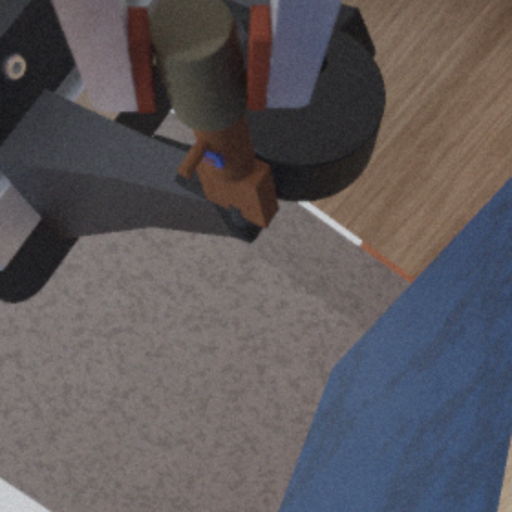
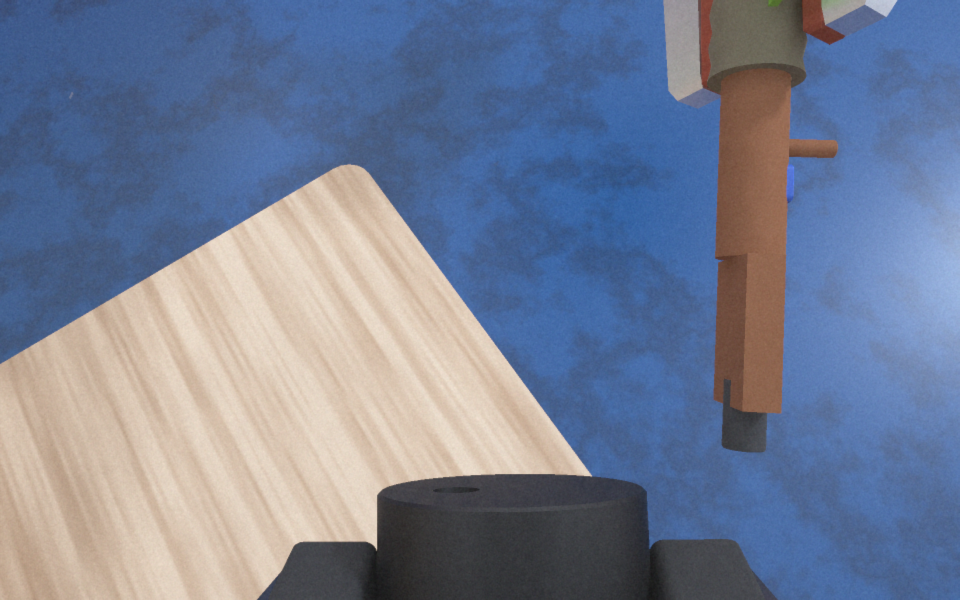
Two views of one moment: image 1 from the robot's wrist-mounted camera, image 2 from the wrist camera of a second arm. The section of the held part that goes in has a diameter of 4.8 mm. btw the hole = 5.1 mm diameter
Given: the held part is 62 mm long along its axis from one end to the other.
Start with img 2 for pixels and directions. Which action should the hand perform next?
Swing the held part's tail end 5 degrees left and 6 degrees farther from the camera, pivoting on its tip. Shift the held part 32 mm left and 9 mm closer to the camera. Then push it straight in.
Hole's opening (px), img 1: [313, 62]
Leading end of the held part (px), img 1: [246, 214]
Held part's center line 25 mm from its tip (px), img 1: [227, 151]
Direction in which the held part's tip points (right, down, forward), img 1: [0.05, 0.39, 0.92]
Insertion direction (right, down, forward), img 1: [-0.08, 0.40, 0.91]
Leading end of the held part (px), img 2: [743, 448]
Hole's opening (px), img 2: [456, 490]
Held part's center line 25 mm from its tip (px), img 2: [750, 234]
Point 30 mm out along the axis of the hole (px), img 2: [452, 223]
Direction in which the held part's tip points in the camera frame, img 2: [-0.05, 1.00, -0.04]
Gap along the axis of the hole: 4 mm
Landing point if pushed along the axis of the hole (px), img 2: [745, 480]
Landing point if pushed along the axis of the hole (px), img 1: [245, 222]
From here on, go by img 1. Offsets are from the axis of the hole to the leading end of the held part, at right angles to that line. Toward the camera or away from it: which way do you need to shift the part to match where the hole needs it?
Away
